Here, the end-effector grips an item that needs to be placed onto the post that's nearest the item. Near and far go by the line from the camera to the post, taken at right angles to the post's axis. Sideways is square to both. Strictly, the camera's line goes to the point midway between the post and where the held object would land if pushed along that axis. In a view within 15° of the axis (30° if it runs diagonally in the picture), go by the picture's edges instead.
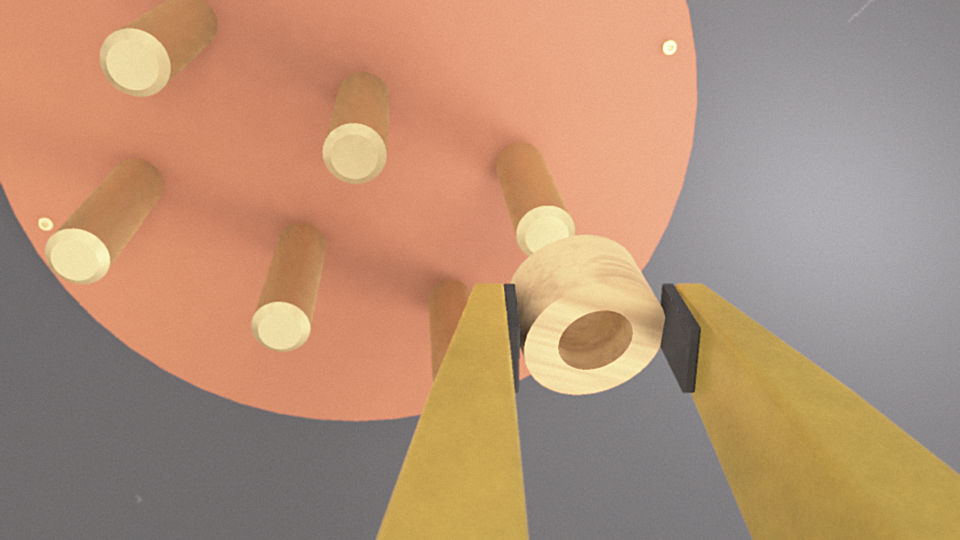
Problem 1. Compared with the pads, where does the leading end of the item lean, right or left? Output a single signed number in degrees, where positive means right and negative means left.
-11

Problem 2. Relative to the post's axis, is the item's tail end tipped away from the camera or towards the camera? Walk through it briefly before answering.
Leading end at (572, 290)
10 mm back along its center line: (585, 319)
If it were straight, that would be at (581, 313)
The difference has a component of 7.9 px away from the camera
At about 4.08 px/mm, that's 7.9 / 4.08 = 1.9 mm
Its tail end leans asin(1.9 / 10) = 11° that way, so its leading end points towards the camera
So: away

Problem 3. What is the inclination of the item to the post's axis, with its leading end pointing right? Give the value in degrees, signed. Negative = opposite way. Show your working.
Leading end at (572, 290)
10 mm back along its center line: (585, 319)
If it were straight, that would be at (581, 313)
The difference has a component of 2.1 px right
At about 4.82 px/mm, that's 2.1 / 4.82 = 0.4 mm
Its tail end leans asin(0.4 / 10) = 2° that way, so its leading end points left
So: -2

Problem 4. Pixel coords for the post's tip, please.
(546, 236)

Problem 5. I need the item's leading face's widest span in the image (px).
136

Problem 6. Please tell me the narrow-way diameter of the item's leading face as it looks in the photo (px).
101

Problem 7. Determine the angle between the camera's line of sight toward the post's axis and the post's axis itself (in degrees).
26

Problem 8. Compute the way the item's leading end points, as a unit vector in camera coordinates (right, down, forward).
[-0.19, -0.58, 0.79]

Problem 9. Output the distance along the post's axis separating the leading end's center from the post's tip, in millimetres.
29.0

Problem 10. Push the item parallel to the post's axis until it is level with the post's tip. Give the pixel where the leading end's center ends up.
(551, 236)
